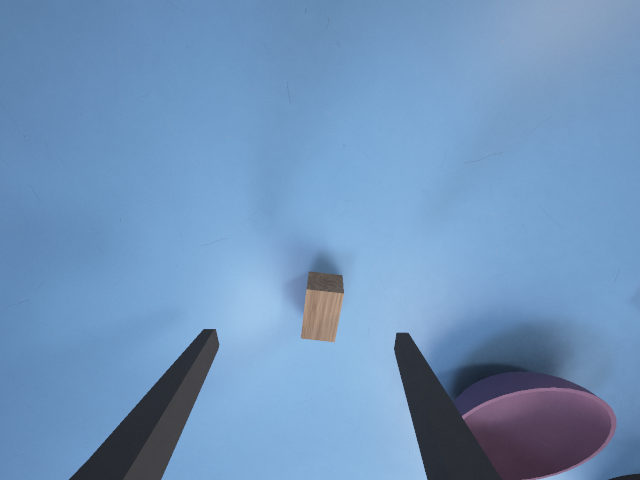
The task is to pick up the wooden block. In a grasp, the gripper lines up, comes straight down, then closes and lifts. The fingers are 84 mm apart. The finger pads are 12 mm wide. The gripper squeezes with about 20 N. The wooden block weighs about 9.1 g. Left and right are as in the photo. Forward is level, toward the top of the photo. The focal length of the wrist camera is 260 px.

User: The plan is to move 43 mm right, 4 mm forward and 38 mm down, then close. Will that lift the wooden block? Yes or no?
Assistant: No

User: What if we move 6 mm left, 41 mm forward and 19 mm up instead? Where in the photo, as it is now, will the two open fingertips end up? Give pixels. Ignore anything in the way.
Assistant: (161, 288) and (405, 291)
